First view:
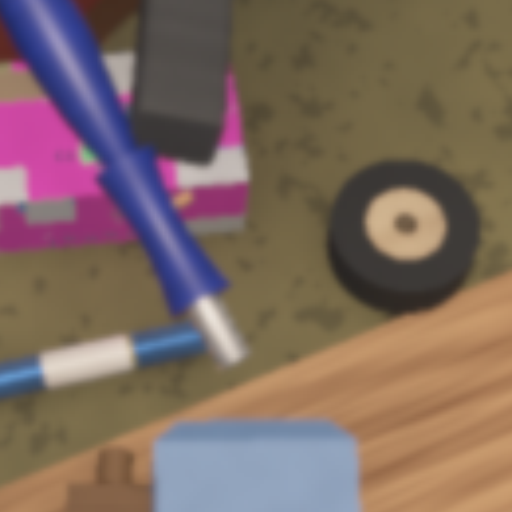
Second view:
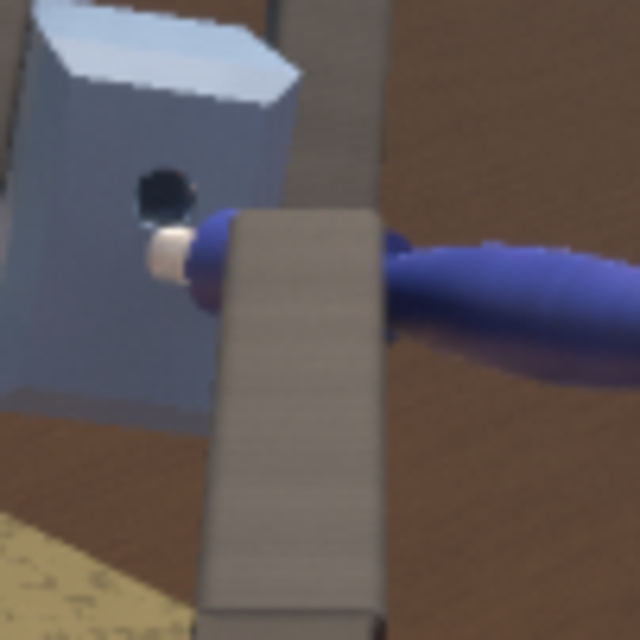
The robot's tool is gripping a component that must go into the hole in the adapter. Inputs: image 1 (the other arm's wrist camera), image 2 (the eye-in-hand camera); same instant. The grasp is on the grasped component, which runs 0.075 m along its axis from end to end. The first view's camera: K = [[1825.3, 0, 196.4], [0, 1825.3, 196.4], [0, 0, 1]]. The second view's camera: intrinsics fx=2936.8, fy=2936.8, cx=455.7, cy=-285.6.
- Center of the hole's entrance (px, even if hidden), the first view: (240, 435)
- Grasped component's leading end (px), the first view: (235, 362)
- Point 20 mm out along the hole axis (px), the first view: (235, 240)
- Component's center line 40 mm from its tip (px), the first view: (46, 28)
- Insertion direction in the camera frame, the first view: [0.02, 0.95, -0.31]
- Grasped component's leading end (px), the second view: (168, 254)
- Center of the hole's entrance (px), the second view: (164, 199)
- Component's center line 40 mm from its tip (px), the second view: (557, 317)
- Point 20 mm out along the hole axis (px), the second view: (189, 242)
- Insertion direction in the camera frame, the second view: [-0.18, 0.02, 0.98]
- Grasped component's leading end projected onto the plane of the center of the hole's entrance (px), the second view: (159, 236)
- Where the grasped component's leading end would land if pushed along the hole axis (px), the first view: (237, 439)

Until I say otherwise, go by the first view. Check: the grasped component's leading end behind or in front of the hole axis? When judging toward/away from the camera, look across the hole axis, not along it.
Behind

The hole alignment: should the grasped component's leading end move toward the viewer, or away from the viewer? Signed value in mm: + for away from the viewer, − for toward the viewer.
-3

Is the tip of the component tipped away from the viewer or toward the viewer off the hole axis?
Away

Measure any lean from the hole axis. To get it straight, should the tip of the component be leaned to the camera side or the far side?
Lean it 9° to the camera side.

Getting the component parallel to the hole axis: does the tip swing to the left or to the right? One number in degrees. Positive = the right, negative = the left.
-28

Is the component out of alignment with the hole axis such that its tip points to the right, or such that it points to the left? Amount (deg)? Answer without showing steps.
Right, 28 deg

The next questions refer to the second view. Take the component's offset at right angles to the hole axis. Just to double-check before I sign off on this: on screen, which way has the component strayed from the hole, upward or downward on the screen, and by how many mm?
Downward, 3 mm

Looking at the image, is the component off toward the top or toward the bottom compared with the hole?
It's off toward the bottom of the image.

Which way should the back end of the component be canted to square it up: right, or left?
It should be canted left.

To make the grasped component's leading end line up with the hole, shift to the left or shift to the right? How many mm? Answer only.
0 mm

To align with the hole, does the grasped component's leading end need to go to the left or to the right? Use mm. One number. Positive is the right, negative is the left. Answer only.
0
